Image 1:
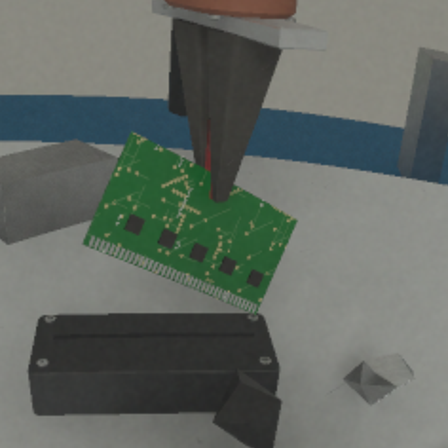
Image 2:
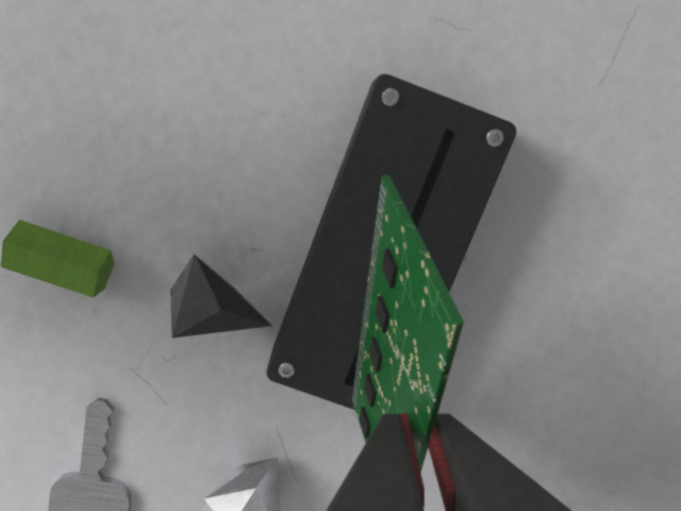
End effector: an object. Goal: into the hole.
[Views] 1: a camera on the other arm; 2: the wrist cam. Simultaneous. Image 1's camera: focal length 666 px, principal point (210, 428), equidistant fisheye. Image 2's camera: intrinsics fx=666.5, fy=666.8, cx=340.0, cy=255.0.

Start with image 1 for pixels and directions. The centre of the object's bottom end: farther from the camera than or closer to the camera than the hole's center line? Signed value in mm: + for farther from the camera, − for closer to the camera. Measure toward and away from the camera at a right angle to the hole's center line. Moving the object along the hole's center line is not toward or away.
-7.3

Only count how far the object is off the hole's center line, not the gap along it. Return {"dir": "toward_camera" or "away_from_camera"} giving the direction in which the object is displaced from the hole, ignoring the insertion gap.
{"dir": "toward_camera"}

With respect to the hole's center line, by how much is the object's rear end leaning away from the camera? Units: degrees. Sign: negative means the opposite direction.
+27

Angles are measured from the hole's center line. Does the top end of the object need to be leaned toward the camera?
Yes

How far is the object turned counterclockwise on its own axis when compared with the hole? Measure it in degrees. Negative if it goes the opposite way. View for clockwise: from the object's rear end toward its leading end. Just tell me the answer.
+21

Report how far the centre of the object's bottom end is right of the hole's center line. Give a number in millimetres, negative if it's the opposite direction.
+7.7

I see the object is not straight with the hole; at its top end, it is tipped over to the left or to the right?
It is tipped to the right.

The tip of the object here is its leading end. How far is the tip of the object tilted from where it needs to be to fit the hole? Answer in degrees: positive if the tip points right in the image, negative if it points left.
-21°

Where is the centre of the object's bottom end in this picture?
(176, 281)

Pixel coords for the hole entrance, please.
(154, 335)

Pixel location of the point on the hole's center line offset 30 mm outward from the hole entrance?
(155, 267)

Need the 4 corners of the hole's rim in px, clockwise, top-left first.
(55, 334), (251, 333), (252, 337), (54, 338)

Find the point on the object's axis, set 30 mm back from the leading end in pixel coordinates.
(208, 206)

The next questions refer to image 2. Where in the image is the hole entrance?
(397, 263)

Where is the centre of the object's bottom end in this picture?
(367, 305)

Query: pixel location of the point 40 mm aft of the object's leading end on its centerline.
(421, 446)

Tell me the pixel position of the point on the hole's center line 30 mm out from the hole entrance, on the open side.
(408, 290)

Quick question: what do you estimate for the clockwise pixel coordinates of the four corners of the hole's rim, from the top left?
(445, 130), (454, 134), (353, 385), (344, 381)

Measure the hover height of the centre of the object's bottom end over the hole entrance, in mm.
28.4 mm

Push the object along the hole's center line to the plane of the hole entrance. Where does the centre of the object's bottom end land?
(363, 276)

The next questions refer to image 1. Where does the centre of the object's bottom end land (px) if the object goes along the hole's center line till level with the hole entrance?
(173, 346)

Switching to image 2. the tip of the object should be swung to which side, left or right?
right

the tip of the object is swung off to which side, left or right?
left

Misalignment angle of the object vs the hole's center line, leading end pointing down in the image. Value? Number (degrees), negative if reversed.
-30
